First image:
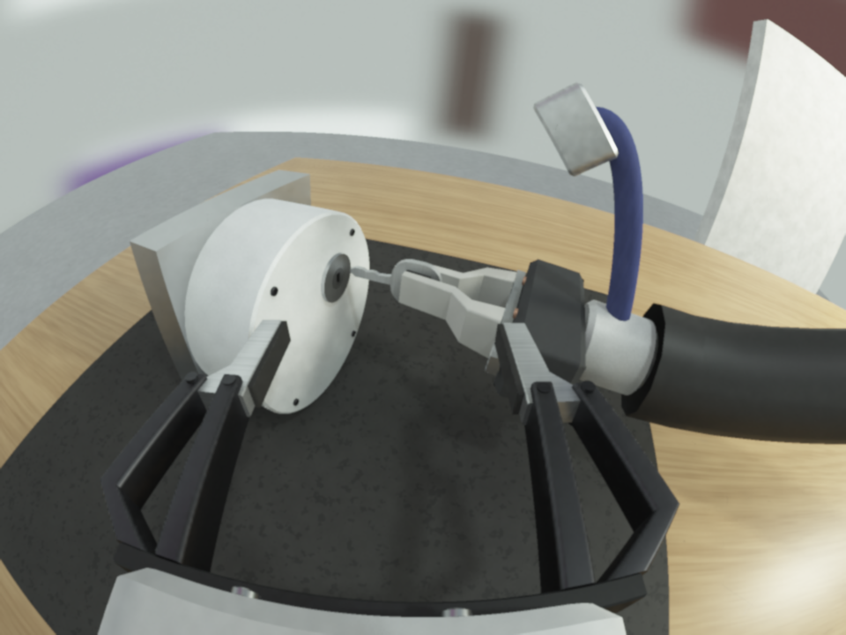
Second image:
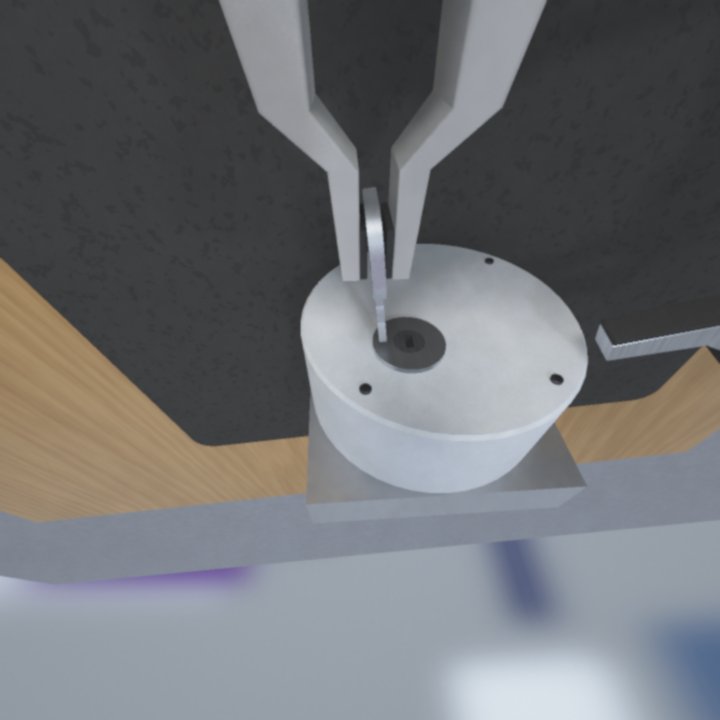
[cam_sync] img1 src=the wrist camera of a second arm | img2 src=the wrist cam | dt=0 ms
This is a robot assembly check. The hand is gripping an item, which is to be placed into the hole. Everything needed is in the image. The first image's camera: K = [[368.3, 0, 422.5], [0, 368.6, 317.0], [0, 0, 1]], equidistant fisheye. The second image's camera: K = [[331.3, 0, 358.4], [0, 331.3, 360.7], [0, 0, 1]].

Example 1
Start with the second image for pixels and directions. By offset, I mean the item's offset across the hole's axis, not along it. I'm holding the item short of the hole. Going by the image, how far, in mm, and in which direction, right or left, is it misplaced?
9.9 mm, left

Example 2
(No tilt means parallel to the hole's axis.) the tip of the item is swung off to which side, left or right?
right

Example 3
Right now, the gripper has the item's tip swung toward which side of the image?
Right

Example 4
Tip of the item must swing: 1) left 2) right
1

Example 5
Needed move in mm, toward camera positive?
-3.2 mm

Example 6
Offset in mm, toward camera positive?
3.2 mm

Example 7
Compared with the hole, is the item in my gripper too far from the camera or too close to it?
It's too close to the camera.
